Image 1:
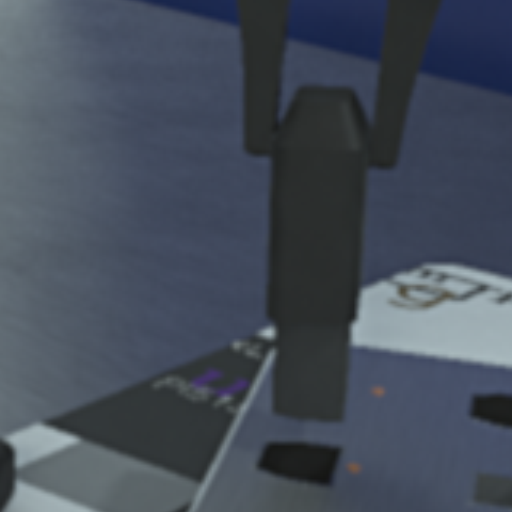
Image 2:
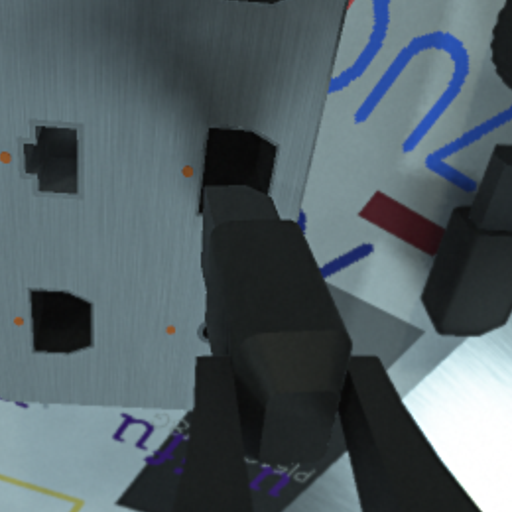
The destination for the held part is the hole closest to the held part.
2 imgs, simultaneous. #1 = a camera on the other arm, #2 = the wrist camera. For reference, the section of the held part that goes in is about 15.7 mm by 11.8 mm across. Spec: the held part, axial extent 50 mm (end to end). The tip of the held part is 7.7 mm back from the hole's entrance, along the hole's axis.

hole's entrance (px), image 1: (298,460)

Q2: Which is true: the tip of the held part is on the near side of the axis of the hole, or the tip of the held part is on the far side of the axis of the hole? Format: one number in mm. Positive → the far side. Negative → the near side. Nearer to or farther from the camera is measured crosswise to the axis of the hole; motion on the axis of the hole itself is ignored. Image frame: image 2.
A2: 5.7

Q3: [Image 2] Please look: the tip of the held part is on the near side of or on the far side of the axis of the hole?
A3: far side

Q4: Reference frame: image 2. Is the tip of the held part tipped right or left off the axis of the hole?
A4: left

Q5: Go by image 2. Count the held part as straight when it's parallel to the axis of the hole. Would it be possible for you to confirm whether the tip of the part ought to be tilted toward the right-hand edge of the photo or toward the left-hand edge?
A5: It ought to be tilted toward the right-hand edge.
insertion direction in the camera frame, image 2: [-0.02, -0.66, 0.75]
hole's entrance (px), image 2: (237,174)
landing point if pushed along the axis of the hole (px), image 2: (231,205)
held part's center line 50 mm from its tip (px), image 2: (297,428)
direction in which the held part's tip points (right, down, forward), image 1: [0.00, 0.90, 0.44]
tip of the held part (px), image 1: (310,404)
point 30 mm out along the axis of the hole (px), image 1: (318,284)
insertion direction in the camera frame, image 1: [-0.07, 0.89, 0.45]
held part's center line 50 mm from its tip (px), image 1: (323,95)
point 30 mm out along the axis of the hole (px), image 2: (255,264)
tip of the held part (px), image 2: (235,225)

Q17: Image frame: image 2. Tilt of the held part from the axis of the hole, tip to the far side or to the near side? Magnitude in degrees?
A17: near side, 1 deg
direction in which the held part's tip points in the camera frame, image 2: [-0.09, -0.66, 0.74]

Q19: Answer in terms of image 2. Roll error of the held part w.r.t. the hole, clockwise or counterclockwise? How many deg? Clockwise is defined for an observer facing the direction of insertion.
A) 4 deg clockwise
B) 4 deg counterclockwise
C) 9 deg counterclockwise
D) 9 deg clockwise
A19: B
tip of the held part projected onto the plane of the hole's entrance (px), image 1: (305,447)

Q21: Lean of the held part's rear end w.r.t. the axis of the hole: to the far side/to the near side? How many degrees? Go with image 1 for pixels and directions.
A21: 0 deg
